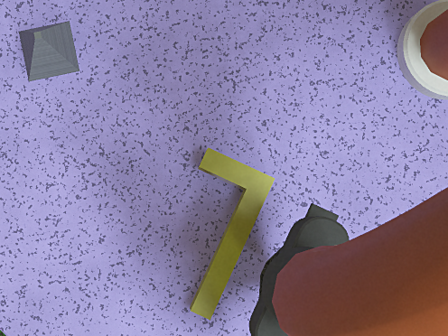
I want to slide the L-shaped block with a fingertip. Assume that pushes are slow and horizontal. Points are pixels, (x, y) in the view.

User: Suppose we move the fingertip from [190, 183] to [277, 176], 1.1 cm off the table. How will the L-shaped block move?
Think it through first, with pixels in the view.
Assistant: In the view, it goes mostly right.
The center of mass is at [230, 224].
The push's line passes above the center of mass.
Pushing right, above the center of mass, turns it clockwise.
Answer: It slides, and turns clockwise by about 40° (seen from above).
